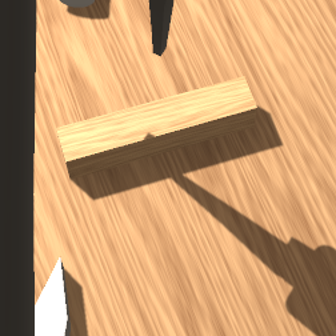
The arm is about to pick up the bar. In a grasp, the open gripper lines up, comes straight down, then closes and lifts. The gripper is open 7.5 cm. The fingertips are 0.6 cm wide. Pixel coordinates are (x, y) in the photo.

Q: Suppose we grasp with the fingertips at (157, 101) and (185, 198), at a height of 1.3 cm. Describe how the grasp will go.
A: It's held firmly, and lifts cleanly.
